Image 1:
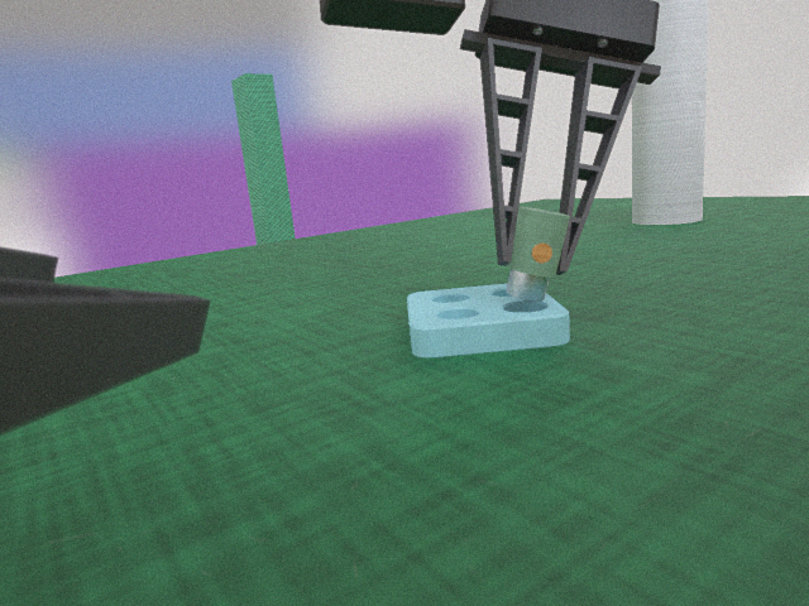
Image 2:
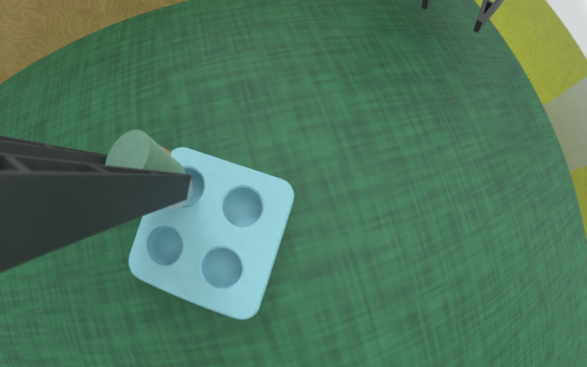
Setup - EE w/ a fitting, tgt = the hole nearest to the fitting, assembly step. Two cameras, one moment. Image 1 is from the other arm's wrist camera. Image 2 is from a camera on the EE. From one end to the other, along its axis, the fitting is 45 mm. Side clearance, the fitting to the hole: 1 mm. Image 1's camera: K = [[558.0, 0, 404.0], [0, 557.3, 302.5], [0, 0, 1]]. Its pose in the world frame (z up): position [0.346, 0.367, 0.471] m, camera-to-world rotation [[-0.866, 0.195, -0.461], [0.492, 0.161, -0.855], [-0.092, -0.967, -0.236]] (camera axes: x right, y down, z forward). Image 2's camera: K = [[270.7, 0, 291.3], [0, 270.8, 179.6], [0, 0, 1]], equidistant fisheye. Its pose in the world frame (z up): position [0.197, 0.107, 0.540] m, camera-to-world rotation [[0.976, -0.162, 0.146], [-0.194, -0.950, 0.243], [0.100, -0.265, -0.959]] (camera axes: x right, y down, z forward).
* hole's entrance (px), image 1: (525, 306)
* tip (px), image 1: (524, 296)
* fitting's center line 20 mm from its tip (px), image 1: (533, 259)
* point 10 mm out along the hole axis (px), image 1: (524, 287)
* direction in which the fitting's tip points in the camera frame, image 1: [-0.17, 0.95, 0.25]
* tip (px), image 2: (178, 191)
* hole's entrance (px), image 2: (184, 186)
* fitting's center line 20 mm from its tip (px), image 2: (157, 178)
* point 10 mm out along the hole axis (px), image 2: (179, 181)
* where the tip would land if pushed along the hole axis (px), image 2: (180, 193)
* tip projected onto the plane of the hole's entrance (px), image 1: (525, 304)
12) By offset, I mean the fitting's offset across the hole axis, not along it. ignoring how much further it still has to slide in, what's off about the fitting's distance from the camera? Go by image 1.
it's too far
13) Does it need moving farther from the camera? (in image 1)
No.
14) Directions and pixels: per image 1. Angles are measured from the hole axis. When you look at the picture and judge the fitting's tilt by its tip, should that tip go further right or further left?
The tip should go further right.
